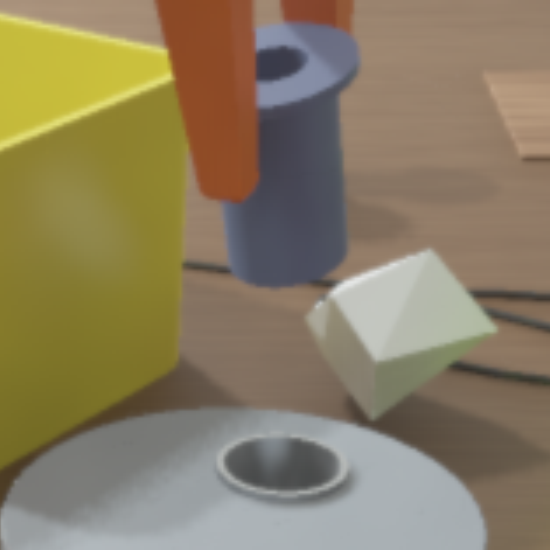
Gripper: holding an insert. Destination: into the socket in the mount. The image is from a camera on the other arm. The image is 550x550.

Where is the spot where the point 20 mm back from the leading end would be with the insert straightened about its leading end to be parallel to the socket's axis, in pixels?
(298, 135)
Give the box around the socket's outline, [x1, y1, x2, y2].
[223, 436, 341, 491]
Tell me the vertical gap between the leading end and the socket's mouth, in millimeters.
40.6
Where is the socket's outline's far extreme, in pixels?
(284, 436)
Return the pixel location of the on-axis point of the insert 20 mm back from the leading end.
(277, 144)
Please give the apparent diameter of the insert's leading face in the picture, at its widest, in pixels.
121
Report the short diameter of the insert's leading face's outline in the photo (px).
63
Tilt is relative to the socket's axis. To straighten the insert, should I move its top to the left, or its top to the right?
Top to the right
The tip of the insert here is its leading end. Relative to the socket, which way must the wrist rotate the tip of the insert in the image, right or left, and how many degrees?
Left, 9 degrees
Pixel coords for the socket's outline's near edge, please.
(279, 491)
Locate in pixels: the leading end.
(288, 254)
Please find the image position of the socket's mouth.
(282, 463)
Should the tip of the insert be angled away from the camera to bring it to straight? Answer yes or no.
no
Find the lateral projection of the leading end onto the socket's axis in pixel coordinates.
(301, 250)
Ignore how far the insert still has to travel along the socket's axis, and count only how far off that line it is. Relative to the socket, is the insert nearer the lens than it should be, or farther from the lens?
Nearer
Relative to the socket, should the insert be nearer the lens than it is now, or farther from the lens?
Farther
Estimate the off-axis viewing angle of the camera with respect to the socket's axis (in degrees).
63
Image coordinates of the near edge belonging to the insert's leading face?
(286, 287)
